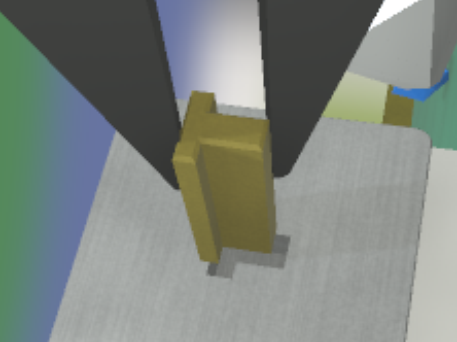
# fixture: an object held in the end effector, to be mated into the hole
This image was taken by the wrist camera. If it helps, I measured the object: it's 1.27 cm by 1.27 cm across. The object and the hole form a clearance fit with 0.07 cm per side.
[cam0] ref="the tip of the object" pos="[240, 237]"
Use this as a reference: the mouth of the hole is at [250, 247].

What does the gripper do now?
Shift the object 2 mm right and 2 mm toward the camera. Then push it straight in.
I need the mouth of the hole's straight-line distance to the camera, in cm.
14.2 cm
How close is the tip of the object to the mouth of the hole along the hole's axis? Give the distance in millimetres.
1 mm
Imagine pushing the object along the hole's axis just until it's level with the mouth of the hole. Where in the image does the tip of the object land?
[241, 240]
